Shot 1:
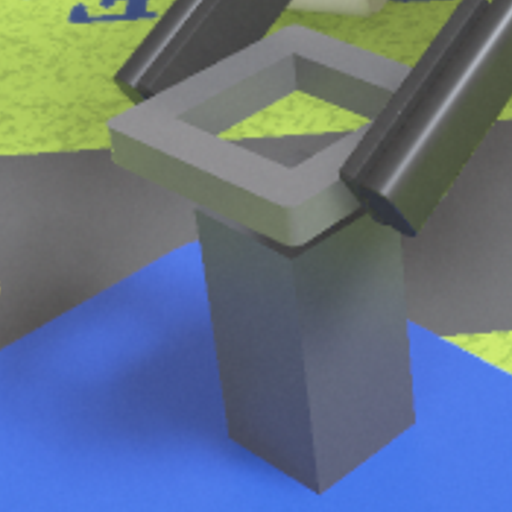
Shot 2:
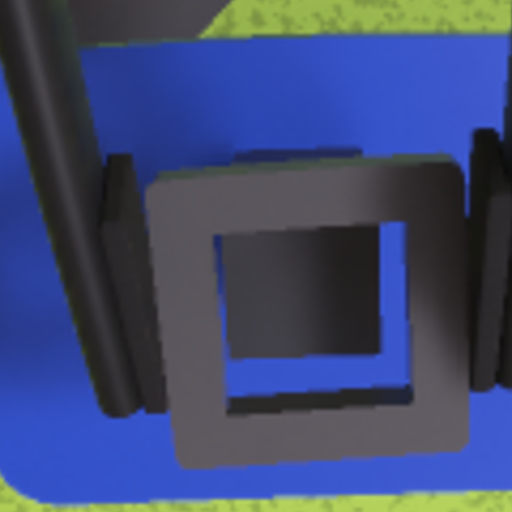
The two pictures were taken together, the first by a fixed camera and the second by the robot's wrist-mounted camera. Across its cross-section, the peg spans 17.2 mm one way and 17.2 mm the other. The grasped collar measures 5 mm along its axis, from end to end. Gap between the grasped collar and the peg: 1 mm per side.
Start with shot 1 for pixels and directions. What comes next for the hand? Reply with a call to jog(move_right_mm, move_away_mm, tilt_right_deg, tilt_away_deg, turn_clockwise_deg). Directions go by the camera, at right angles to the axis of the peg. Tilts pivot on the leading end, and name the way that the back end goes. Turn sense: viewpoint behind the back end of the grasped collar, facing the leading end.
jog(-0.8, 0.7, 0, 0, 2)
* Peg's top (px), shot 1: (296, 201)
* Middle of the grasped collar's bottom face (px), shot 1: (296, 146)
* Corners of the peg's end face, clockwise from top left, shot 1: (194, 208), (300, 148), (397, 194), (291, 259)
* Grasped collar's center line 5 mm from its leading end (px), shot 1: (292, 110)
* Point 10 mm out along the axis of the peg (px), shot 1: (288, 130)
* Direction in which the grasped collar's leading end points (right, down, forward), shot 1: [0.02, 0.87, 0.48]
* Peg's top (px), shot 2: (302, 284)
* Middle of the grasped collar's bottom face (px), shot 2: (312, 304)
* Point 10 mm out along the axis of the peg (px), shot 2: (303, 312)
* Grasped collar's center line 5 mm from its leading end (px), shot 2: (313, 320)
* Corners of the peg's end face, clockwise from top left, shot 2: (220, 211), (380, 206), (380, 355), (228, 359)
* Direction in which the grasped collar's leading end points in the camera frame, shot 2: [-0.04, -0.47, 0.88]
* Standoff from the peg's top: 0.81 cm
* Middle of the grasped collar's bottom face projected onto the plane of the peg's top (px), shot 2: (311, 282)
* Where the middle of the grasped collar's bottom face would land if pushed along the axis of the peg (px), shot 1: (303, 203)
